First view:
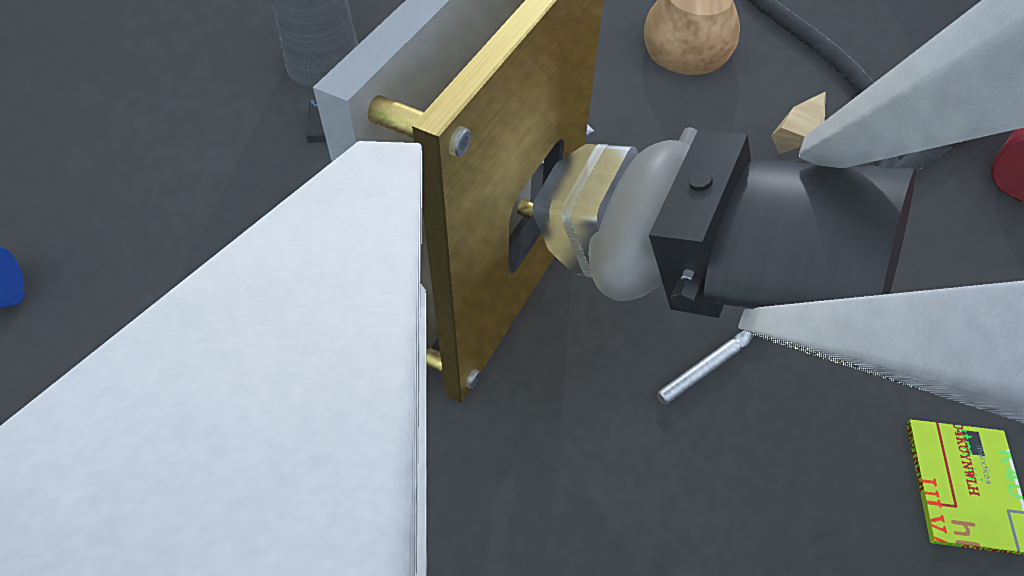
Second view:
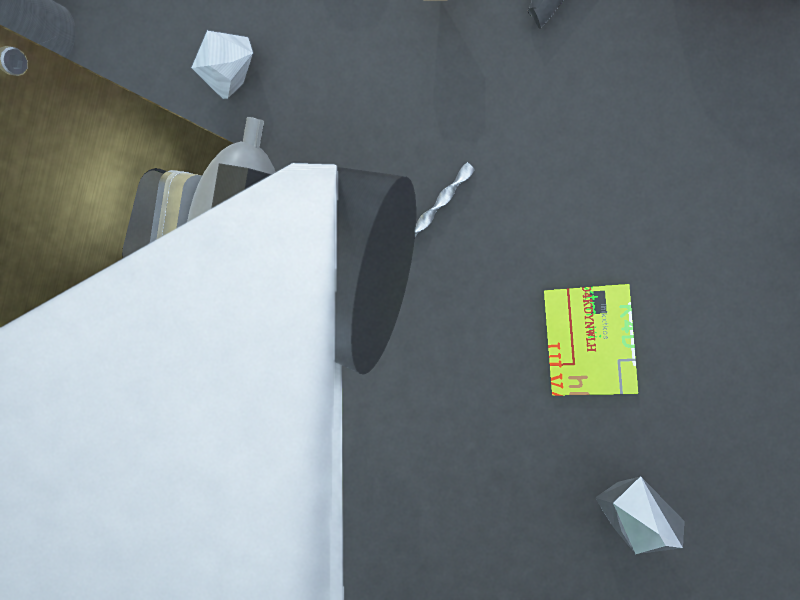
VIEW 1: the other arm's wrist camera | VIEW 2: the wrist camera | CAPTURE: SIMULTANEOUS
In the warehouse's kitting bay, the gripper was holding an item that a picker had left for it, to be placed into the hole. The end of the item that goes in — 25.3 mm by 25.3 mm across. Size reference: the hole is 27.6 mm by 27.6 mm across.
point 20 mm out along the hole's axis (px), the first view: (608, 237)
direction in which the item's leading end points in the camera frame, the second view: [-0.77, -0.25, 0.59]
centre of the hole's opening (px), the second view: (169, 224)
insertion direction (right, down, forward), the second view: [-0.92, -0.29, 0.28]
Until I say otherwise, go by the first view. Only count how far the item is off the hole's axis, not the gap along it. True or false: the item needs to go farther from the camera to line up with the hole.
False
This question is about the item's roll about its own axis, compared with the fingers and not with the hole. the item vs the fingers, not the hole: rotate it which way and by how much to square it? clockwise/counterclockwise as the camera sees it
counterclockwise, 24°
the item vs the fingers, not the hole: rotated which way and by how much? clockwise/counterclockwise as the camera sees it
clockwise, 24°
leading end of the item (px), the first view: (555, 207)
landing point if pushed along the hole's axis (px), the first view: (541, 201)
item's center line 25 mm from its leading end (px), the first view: (647, 217)
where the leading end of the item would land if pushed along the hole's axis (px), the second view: (173, 214)
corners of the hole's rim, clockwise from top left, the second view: (145, 166), (211, 189), (190, 272), (120, 266)
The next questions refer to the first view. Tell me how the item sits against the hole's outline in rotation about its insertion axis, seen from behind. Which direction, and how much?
Counterclockwise, 5 degrees
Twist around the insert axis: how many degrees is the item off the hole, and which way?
5°, counterclockwise
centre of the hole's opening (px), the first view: (536, 207)
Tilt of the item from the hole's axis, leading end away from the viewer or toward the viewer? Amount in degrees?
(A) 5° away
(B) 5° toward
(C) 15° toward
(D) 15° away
D
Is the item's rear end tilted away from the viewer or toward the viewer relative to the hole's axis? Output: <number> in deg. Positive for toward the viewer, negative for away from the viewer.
15
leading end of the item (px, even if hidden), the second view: (184, 218)
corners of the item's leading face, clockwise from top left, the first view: (559, 156), (578, 206), (551, 256), (529, 207)
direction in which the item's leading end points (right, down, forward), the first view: [-0.84, -0.15, 0.52]
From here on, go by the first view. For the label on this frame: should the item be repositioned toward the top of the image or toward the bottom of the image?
Bottom
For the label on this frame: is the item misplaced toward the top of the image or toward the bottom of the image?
Top
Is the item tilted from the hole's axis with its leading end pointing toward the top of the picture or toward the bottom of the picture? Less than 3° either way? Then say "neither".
down
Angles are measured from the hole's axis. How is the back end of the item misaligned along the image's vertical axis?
Tilted up
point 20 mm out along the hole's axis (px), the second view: (225, 242)
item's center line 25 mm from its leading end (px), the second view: (233, 232)
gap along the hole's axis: 4.0 mm
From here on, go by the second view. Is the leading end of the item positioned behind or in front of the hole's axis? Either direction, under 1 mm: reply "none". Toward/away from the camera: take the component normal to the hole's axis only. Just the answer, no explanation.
none
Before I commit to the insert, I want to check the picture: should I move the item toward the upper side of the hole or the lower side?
Move it toward the lower side in the picture.
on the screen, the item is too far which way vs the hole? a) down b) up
b
